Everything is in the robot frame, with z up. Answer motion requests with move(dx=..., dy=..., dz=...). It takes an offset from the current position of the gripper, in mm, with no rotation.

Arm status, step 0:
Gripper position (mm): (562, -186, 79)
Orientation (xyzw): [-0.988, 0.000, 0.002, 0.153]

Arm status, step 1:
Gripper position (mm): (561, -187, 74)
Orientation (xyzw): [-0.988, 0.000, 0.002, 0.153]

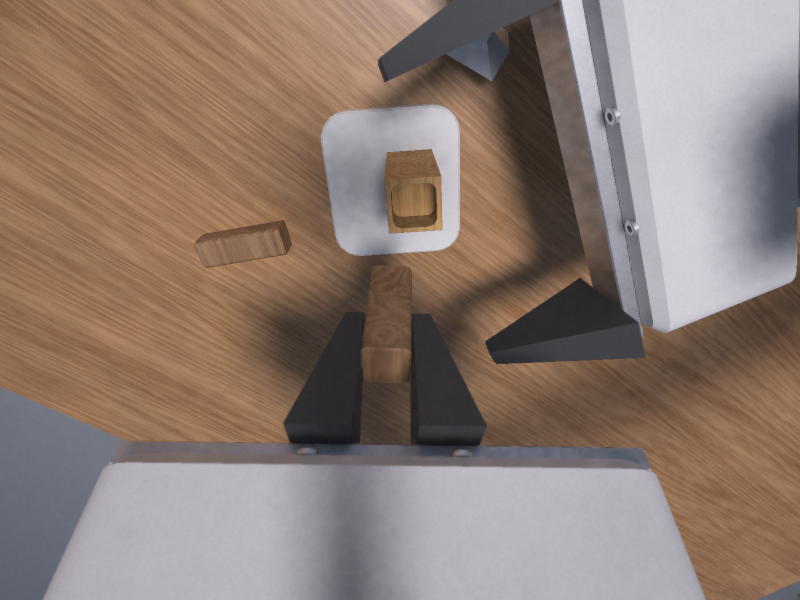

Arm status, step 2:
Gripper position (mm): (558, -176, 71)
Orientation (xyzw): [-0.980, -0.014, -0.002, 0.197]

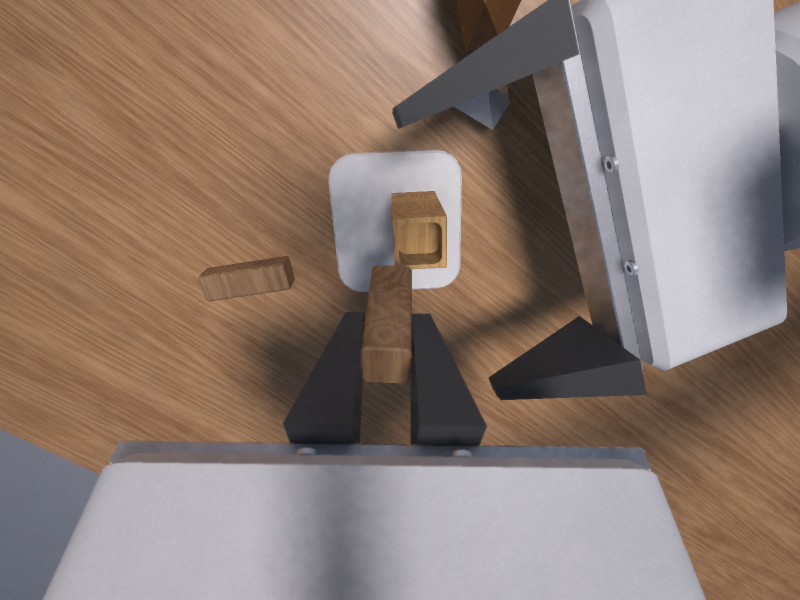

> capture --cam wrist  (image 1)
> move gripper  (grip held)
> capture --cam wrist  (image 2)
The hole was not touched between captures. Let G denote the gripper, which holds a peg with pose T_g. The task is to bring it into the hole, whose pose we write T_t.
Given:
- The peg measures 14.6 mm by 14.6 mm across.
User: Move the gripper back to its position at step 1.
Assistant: move(dx=3, dy=-11, dz=3)
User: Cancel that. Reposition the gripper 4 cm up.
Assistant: move(dx=0, dy=0, dz=40)
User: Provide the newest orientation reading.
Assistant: [-0.980, -0.014, -0.002, 0.197]
